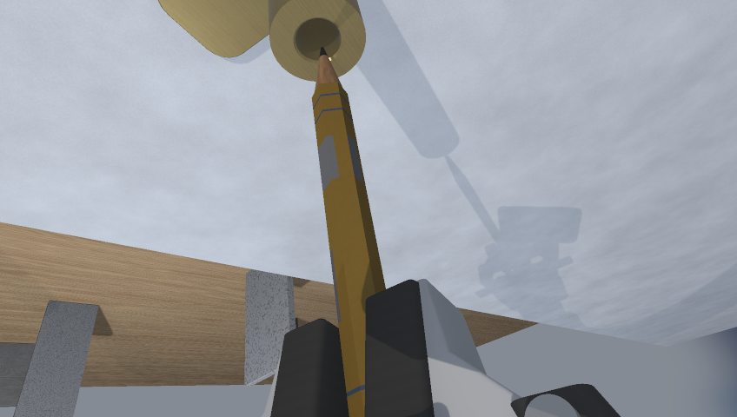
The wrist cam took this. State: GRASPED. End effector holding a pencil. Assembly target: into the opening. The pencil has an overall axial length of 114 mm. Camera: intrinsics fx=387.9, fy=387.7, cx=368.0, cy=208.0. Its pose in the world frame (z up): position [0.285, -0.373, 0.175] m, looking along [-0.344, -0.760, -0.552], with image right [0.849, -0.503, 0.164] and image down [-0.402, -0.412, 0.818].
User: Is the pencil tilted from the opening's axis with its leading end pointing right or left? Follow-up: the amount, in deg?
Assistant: 0°
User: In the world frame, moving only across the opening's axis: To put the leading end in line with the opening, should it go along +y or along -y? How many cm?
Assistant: +y, 0.13 cm
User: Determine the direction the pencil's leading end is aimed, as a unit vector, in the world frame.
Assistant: [0.01, 0.00, -1.00]
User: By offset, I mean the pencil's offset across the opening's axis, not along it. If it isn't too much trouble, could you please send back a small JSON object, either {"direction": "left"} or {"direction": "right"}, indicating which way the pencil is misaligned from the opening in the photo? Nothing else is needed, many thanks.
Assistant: {"direction": "right"}
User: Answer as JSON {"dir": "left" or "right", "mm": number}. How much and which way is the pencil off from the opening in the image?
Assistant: {"dir": "right", "mm": 0.6}
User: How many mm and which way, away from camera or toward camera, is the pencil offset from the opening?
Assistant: 1.1 mm away from the camera.
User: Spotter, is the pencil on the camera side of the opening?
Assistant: No
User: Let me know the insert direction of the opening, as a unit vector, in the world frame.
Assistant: [0.00, 0.00, -1.00]
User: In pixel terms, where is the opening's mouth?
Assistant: (318, 41)
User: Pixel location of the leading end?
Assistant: (322, 48)
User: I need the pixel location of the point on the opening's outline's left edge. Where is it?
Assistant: (296, 44)
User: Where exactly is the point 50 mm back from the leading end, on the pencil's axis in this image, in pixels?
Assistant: (344, 190)
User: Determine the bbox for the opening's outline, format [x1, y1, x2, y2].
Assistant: [295, 19, 341, 61]
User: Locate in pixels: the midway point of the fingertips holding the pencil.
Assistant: (370, 326)
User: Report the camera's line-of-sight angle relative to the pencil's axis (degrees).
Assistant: 34°
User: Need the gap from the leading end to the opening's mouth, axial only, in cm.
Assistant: 0.18 cm
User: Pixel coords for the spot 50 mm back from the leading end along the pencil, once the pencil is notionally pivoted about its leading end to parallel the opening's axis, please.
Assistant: (345, 190)
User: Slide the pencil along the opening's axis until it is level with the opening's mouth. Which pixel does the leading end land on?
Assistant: (321, 44)
